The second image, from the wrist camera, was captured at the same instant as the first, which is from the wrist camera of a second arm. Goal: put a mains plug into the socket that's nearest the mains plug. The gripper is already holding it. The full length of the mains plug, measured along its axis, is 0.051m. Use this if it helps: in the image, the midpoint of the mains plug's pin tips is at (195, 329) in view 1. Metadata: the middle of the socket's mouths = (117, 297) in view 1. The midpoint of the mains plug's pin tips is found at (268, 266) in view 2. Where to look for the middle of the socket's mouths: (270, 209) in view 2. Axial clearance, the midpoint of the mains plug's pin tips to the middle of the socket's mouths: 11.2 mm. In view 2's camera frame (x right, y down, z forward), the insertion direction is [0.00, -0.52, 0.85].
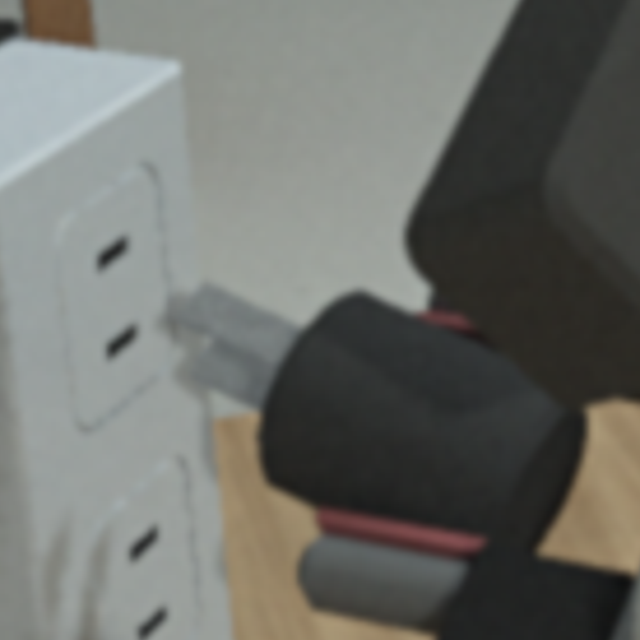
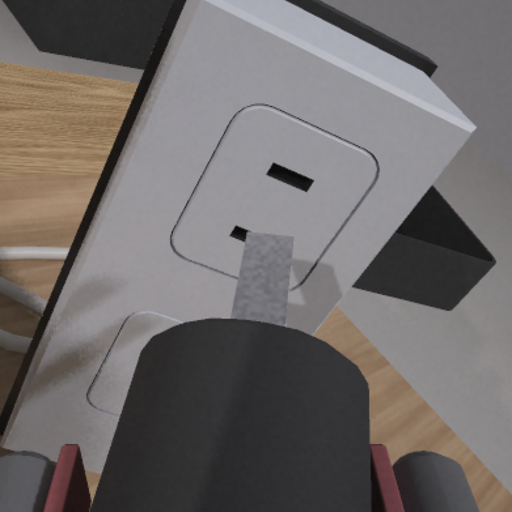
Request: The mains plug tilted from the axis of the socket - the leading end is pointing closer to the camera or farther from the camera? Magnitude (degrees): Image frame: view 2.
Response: Closer, 10°

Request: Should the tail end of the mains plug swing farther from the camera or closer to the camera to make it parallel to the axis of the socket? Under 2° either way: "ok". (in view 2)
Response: Closer

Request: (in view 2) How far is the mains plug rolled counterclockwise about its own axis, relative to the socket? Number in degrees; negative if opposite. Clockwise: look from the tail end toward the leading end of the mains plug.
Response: 26

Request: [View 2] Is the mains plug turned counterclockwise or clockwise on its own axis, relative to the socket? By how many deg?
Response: Counterclockwise, 26°

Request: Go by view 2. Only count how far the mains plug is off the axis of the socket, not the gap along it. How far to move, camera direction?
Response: 2 mm toward the camera.

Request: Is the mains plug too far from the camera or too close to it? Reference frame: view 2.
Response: Too far from the camera, by 2 mm.

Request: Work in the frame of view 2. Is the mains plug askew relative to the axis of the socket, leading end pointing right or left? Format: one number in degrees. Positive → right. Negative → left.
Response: 11

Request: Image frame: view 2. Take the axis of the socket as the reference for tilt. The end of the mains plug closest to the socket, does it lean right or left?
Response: It leans right.
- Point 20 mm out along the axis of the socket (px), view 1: (253, 321)
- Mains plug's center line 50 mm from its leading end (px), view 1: (531, 492)
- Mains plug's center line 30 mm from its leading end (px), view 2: (236, 486)
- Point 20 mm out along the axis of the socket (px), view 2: (282, 293)
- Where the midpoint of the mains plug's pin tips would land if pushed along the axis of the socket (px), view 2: (264, 222)
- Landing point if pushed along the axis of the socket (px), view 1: (120, 316)

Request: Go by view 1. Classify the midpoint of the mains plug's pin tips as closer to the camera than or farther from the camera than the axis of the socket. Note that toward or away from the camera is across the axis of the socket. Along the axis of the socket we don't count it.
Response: Farther
